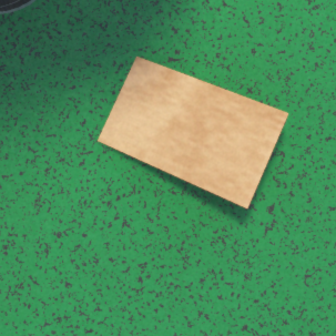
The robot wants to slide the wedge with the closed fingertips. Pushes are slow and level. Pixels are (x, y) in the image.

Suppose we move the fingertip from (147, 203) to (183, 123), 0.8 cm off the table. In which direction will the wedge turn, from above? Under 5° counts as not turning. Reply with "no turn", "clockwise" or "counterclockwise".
clockwise
